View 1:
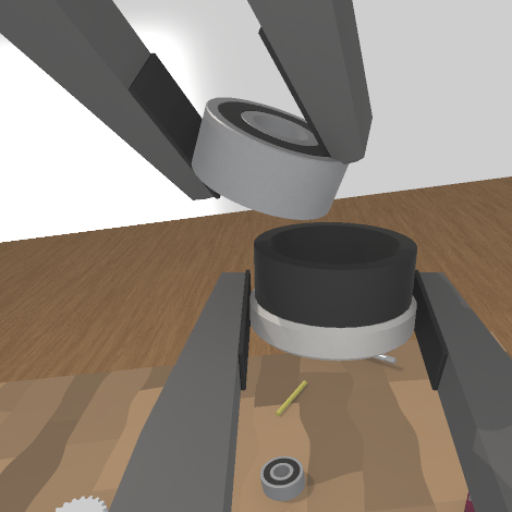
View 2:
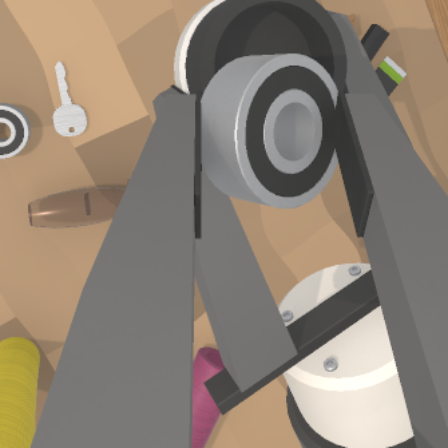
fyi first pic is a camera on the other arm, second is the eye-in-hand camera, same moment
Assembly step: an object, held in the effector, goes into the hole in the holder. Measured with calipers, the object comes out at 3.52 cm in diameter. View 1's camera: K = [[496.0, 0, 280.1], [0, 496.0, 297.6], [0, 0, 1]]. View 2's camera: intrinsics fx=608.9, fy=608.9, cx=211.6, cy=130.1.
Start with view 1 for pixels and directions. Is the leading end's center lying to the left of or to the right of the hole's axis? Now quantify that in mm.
left, 18.6 mm
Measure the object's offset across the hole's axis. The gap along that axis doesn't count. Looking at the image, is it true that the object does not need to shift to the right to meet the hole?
No
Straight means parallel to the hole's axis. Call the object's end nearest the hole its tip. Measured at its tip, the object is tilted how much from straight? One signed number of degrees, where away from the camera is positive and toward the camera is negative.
+9.6°
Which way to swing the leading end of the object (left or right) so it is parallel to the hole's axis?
right
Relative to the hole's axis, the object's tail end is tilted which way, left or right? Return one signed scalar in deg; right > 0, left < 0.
19.2
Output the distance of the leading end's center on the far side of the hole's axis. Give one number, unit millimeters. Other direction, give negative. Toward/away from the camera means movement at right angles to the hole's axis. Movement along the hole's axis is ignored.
-8.4
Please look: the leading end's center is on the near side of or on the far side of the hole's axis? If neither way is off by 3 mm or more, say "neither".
near side
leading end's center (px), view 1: (262, 182)
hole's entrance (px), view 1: (334, 242)
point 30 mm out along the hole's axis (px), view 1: (339, 125)
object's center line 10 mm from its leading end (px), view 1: (275, 143)
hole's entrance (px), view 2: (276, 66)
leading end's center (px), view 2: (253, 128)
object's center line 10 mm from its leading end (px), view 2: (282, 130)
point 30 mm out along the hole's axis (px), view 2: (327, 62)
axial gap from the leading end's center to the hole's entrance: 17.4 mm
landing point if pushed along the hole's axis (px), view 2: (230, 123)
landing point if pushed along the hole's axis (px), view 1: (263, 251)
